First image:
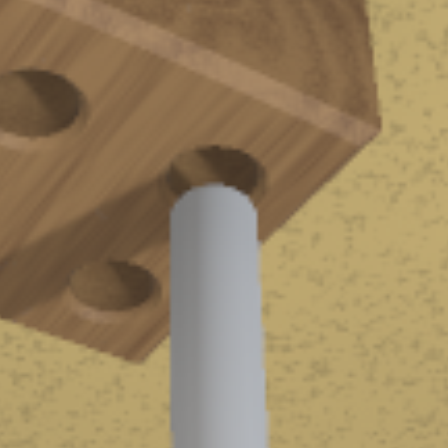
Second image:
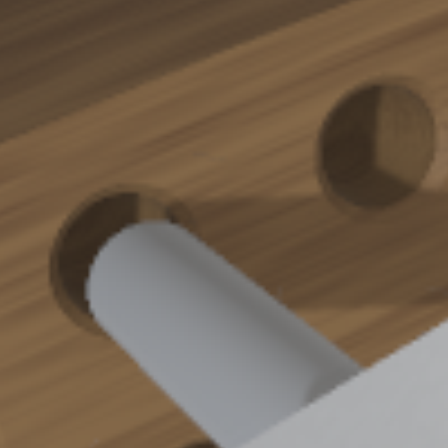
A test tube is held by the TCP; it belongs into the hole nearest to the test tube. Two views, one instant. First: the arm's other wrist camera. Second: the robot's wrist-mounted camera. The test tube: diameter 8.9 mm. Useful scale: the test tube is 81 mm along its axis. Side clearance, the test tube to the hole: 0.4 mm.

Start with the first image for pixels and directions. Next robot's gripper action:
It's lined up and straight, so push it straight in.
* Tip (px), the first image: x=213, y=211
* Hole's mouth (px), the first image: x=212, y=184
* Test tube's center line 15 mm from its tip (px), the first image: x=216, y=326
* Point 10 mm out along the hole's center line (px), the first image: x=214, y=257
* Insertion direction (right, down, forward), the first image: [-0.06, -0.89, 0.45]
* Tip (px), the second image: x=144, y=278
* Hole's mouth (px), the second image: x=126, y=261
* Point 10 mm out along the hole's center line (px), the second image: x=176, y=305
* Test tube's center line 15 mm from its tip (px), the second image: x=225, y=351
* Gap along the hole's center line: 3.8 mm
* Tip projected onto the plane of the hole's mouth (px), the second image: x=126, y=262
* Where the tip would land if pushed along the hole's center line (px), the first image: x=212, y=183
